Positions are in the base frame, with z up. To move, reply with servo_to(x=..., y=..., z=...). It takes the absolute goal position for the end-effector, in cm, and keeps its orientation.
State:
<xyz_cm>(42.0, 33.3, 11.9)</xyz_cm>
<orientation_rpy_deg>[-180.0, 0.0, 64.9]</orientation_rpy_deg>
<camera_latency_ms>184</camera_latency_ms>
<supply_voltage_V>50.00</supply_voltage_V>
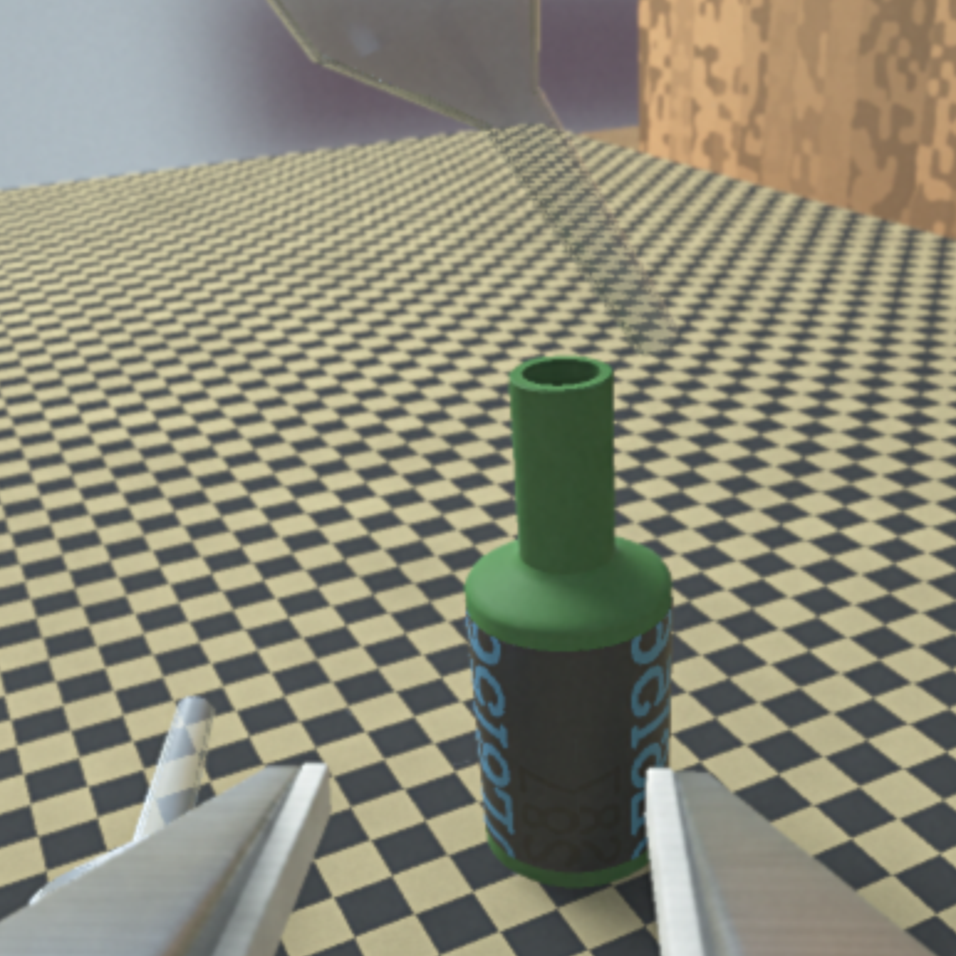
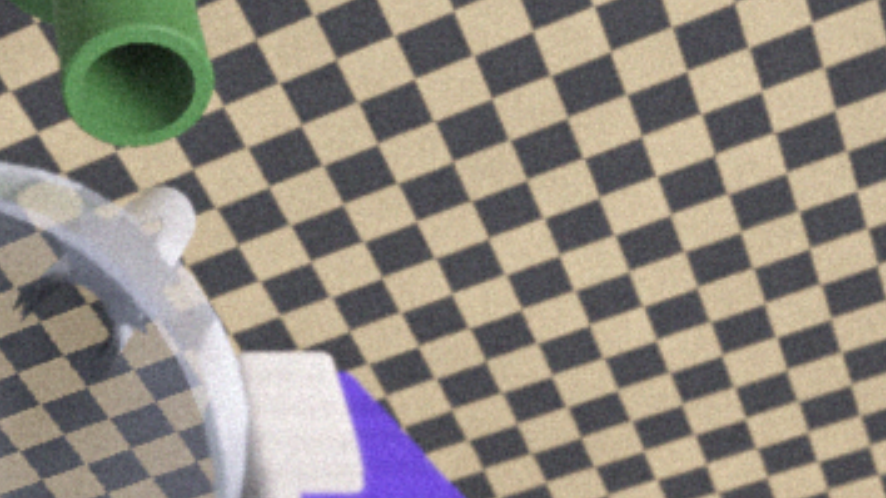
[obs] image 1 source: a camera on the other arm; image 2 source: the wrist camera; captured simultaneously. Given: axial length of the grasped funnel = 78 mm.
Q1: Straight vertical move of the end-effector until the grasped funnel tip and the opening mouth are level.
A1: servo_to(x=42.0, y=33.3, z=11.5)
